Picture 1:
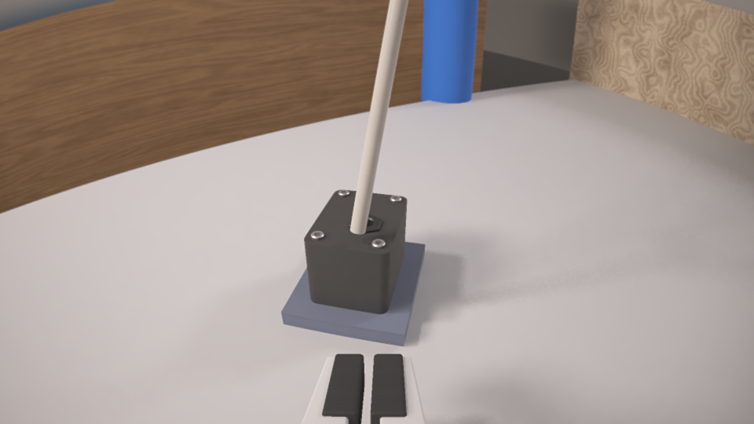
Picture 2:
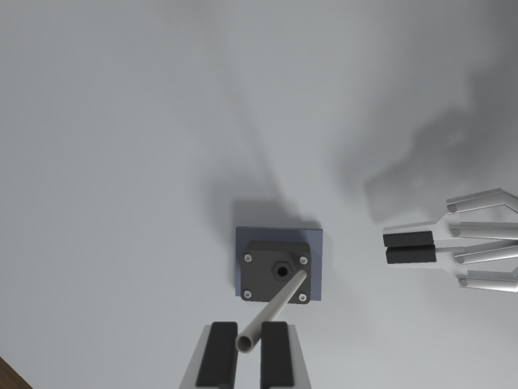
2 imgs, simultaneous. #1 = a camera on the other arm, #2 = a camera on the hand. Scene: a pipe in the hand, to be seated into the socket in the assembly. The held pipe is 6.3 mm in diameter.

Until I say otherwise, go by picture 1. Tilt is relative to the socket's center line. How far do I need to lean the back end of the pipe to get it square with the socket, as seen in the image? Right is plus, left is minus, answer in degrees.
-10°

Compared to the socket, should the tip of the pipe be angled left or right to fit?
Right.

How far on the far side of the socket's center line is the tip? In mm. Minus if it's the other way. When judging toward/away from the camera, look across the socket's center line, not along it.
-13.3

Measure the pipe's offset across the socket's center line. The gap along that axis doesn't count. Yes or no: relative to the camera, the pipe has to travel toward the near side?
No

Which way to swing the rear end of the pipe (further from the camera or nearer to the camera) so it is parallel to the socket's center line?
nearer

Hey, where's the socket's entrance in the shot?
[366, 222]

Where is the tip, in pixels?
[357, 230]

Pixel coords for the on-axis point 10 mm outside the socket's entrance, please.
[365, 202]

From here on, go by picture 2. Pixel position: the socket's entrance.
[282, 271]

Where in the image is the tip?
[302, 274]

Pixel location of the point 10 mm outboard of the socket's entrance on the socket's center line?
[281, 276]

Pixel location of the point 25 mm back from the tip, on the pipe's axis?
[296, 281]

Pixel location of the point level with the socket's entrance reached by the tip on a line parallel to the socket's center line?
[302, 272]

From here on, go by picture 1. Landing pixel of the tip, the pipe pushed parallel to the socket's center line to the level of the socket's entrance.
[358, 238]

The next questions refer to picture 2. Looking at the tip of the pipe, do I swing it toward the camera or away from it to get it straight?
Toward

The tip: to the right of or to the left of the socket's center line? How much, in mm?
13.7 mm right

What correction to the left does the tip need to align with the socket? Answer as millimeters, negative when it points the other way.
13.7
